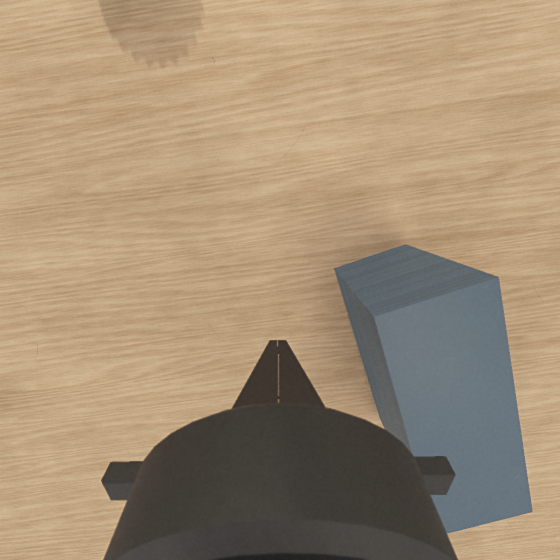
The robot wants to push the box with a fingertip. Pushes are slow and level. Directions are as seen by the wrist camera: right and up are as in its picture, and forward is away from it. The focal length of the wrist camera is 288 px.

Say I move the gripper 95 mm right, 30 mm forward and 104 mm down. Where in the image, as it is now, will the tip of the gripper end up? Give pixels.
(441, 511)

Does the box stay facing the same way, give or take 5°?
No.

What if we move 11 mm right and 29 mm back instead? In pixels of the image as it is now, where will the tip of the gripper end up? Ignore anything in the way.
(306, 362)

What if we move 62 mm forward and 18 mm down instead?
(278, 351)
